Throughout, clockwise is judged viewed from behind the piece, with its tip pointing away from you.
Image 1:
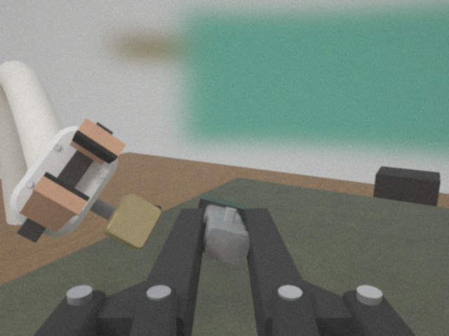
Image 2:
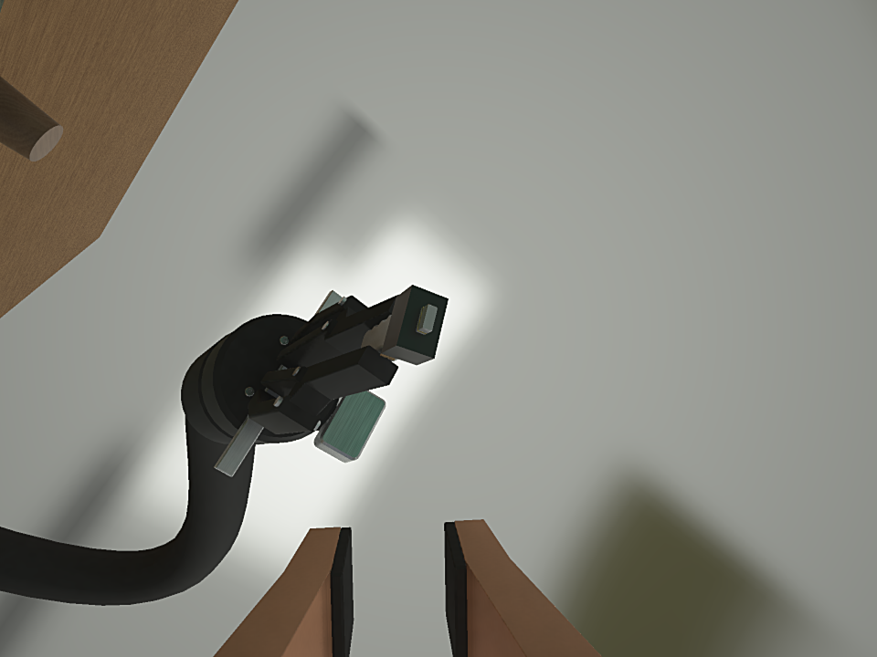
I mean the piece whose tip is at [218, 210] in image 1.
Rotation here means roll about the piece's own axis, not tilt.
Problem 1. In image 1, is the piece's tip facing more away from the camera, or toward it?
away

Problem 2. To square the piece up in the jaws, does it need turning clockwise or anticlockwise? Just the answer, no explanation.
anticlockwise

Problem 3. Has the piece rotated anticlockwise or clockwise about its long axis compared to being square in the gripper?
clockwise
